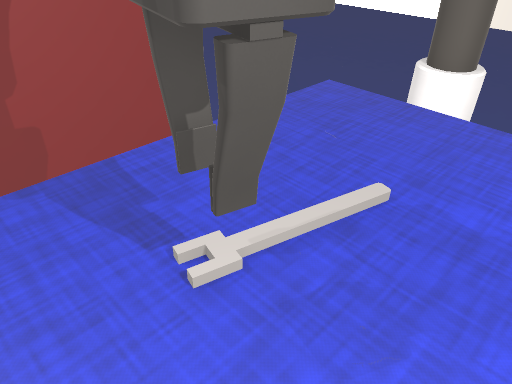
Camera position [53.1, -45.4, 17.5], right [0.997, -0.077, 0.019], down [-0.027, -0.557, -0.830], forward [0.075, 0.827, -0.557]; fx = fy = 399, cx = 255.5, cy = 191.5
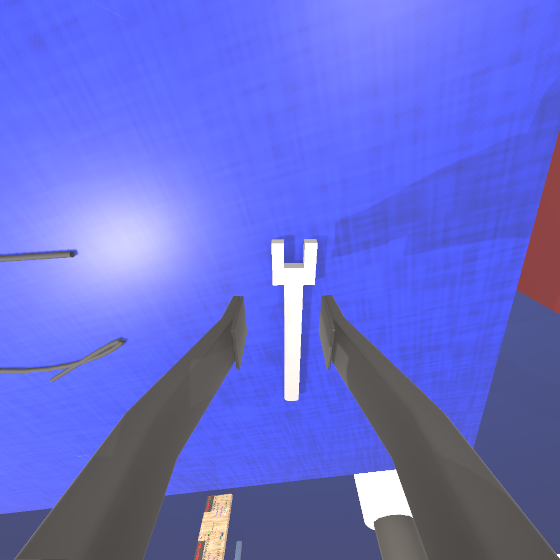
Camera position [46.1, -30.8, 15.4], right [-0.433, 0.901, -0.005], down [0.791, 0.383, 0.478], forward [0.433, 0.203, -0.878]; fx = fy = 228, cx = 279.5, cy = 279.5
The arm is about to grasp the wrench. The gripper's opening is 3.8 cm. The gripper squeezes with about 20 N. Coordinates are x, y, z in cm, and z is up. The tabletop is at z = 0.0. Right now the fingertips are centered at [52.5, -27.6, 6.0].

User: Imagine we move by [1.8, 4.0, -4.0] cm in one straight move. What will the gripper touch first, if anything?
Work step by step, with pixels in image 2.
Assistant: Path of the gripper's tip: [282, 314] to [320, 317]
Height above the table: 6.0 cm to 2.0 cm
Nothing is in the way.
Answer: Nothing
